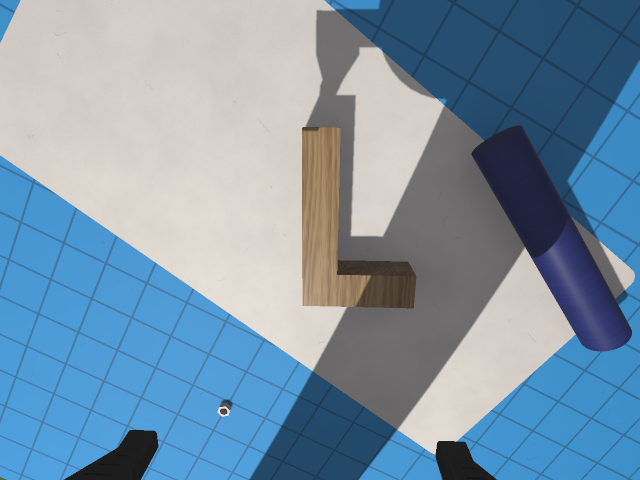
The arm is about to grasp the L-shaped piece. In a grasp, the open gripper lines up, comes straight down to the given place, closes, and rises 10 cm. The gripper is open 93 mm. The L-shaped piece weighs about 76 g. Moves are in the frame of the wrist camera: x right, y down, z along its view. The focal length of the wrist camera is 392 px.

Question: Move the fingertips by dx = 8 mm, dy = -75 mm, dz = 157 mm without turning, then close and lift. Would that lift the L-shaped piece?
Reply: Yes.
